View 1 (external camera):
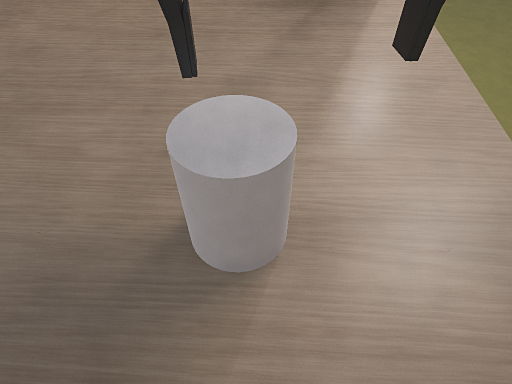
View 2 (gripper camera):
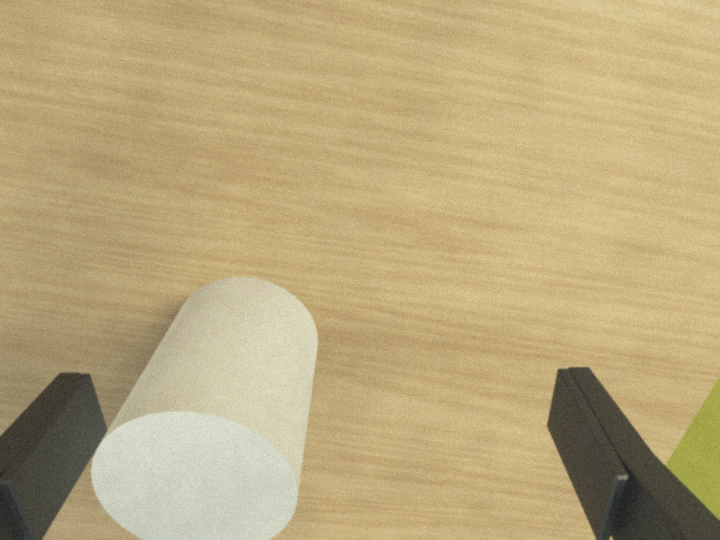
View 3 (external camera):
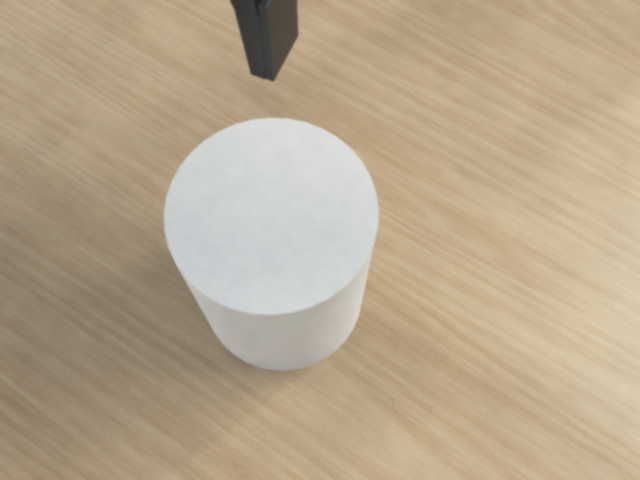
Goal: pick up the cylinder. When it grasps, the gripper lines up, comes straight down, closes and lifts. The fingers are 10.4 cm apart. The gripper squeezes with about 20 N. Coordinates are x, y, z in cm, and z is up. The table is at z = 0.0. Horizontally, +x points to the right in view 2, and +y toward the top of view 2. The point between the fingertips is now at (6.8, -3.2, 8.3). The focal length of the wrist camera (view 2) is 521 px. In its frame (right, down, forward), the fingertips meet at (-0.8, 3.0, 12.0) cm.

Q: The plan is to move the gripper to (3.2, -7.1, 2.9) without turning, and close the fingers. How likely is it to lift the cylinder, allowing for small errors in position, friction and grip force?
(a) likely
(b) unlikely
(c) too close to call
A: a
